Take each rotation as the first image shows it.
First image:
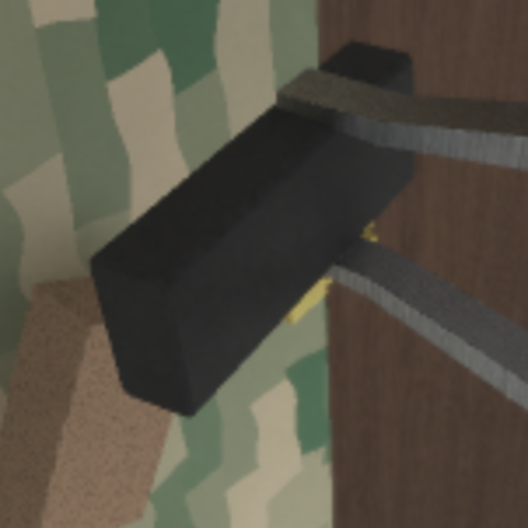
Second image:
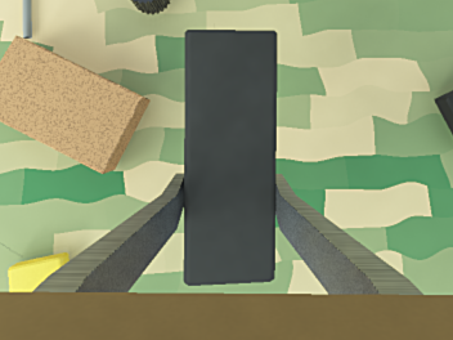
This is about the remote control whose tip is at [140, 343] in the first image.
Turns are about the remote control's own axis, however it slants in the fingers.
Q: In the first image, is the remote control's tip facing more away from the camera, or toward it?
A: toward

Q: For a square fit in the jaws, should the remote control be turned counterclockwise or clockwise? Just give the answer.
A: clockwise

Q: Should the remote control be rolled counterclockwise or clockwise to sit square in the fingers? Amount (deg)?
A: clockwise, 6°
